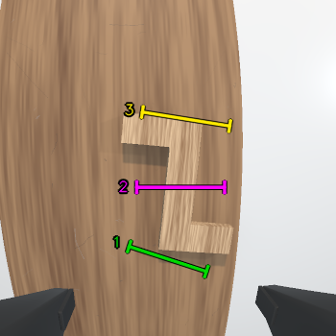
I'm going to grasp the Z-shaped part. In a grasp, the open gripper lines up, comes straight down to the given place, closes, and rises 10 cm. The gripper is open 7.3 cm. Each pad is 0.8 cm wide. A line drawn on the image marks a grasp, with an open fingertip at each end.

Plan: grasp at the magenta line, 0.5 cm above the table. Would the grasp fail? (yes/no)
no
